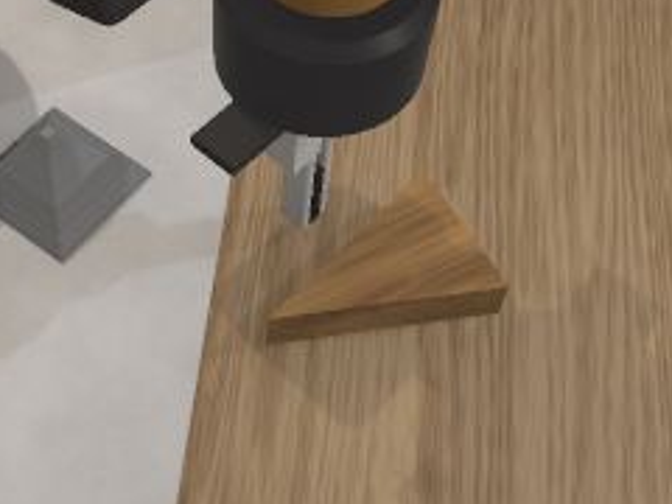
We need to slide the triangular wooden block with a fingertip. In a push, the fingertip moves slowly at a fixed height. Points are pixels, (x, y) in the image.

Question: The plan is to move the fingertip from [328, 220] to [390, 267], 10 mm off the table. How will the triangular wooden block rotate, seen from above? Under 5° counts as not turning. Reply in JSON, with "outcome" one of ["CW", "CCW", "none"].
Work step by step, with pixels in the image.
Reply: In the image, it goes mostly right.
The center of mass is at [398, 270].
The push's line passes through the center of mass.
Pushing right, through the center of mass, slides it with almost no turn.
Answer: {"outcome": "none"}
